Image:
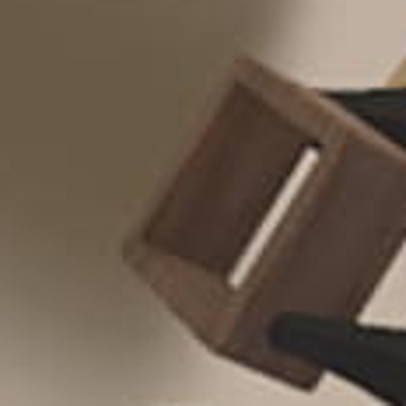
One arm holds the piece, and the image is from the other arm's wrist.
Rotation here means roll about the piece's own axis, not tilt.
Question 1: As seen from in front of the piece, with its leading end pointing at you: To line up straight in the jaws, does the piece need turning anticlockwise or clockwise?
clockwise
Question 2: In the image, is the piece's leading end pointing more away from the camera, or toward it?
toward
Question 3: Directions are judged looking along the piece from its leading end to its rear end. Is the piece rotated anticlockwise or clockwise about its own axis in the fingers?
anticlockwise
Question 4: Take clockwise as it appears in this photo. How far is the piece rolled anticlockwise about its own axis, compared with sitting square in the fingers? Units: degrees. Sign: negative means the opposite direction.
27.8
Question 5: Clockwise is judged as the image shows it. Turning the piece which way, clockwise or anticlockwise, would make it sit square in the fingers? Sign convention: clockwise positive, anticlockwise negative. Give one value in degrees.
27.8
